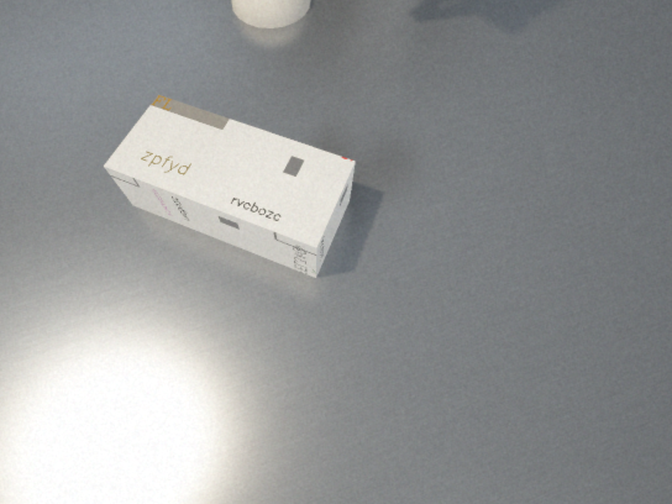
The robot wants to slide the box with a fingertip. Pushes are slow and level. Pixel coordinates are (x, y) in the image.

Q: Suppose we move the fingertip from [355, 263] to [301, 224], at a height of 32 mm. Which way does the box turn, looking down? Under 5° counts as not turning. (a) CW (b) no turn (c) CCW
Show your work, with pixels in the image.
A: In the image, it goes mostly left.
The center of mass is at [236, 185]. Projected to the push's height, it's at [233, 176].
The push's line passes through the center of mass.
Pushing left, through the center of mass, slides it with almost no turn.
Answer: b
